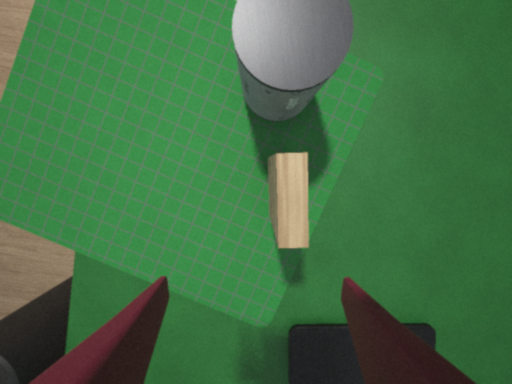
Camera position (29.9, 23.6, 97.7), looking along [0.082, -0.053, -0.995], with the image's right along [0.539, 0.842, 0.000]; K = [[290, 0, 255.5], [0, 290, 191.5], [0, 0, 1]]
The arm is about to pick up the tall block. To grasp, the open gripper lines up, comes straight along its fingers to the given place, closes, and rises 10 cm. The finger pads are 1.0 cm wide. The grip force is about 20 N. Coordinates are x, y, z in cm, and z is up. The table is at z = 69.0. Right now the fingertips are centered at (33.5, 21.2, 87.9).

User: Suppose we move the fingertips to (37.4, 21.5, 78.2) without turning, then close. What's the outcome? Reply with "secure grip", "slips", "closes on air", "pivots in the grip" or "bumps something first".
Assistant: closes on air

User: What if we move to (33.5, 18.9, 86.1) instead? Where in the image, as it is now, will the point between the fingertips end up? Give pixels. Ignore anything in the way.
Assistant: (209, 297)

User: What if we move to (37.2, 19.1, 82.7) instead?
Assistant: (259, 321)
